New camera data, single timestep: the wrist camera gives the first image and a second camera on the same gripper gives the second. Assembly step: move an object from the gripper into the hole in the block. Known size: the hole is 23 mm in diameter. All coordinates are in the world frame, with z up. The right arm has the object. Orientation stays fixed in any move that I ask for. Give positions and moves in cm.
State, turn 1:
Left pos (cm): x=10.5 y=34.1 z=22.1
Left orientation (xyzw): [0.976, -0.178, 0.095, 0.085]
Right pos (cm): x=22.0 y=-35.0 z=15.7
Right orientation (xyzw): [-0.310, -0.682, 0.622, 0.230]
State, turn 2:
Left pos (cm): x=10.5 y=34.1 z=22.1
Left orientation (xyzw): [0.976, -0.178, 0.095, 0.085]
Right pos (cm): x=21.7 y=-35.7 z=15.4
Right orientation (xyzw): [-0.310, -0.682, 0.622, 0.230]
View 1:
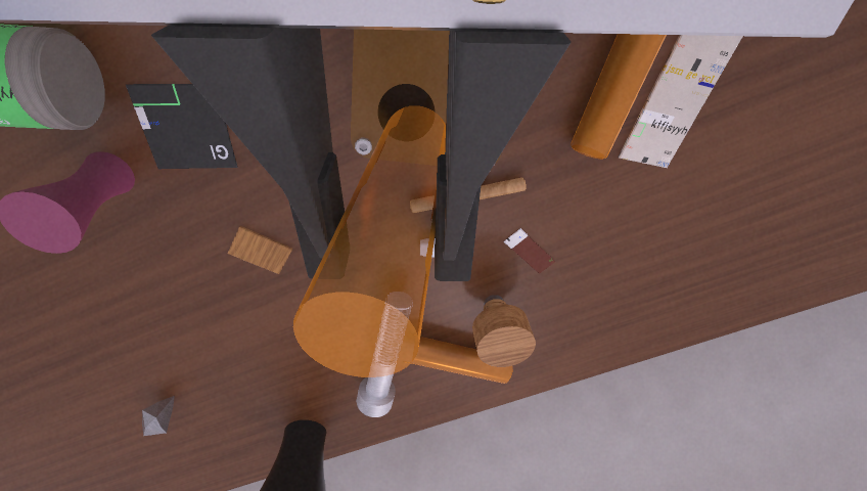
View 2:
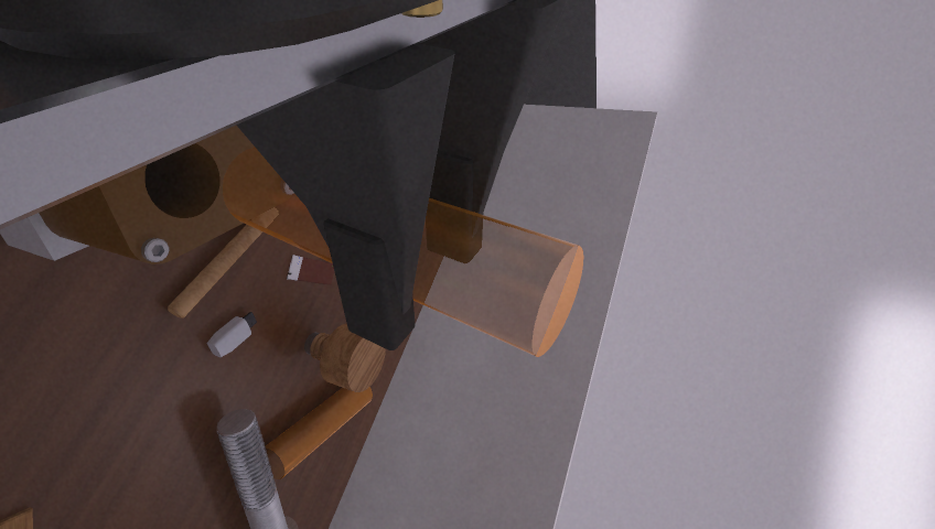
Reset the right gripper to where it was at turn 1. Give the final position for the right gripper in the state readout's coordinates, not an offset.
x=22.0 y=-35.0 z=15.7

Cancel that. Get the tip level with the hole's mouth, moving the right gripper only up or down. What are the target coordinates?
x=21.7 y=-35.7 z=12.7
